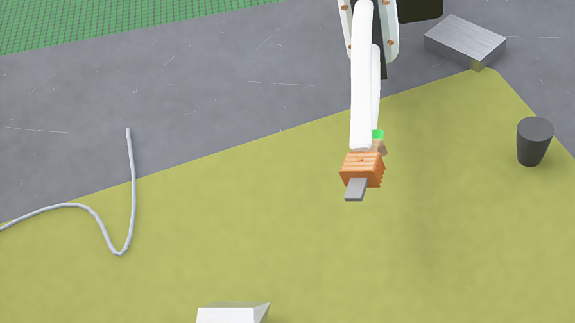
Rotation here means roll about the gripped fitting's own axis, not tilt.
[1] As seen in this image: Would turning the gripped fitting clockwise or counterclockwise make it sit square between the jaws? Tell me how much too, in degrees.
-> clockwise, 10 degrees
